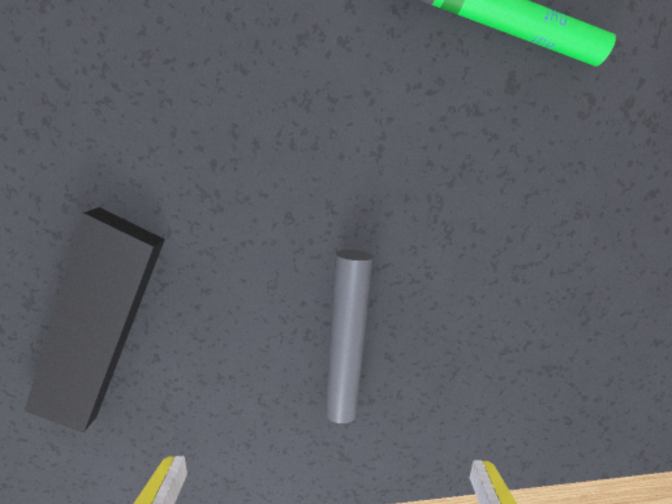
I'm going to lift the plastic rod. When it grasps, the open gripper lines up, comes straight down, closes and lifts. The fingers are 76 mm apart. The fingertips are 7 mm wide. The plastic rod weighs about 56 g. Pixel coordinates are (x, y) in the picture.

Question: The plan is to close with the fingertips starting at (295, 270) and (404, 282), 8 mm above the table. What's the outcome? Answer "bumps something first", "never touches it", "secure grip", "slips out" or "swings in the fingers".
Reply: secure grip
